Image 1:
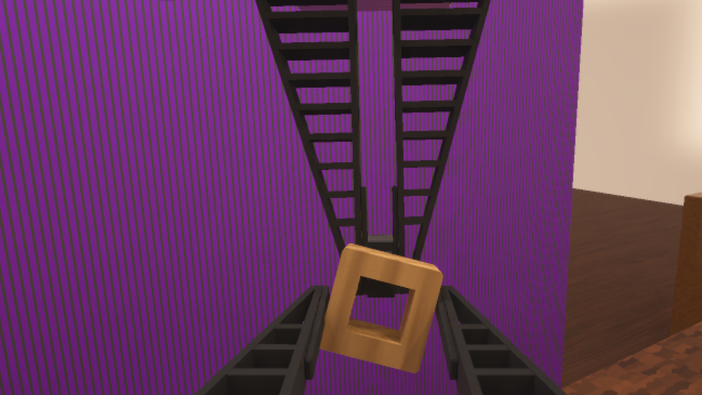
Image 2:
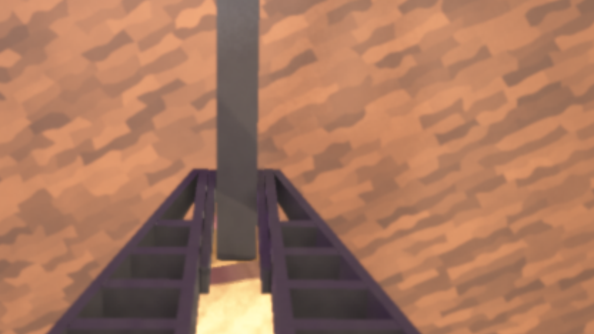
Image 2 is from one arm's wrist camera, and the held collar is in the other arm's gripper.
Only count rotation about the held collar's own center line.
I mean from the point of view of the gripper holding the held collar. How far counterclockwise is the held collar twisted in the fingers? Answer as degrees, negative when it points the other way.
-14.3
